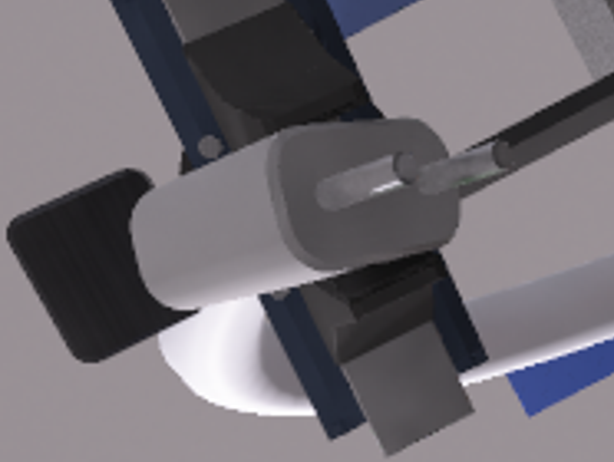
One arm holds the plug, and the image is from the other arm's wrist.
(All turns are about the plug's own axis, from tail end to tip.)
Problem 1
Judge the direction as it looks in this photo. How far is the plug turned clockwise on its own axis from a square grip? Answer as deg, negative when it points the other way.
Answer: 14.9
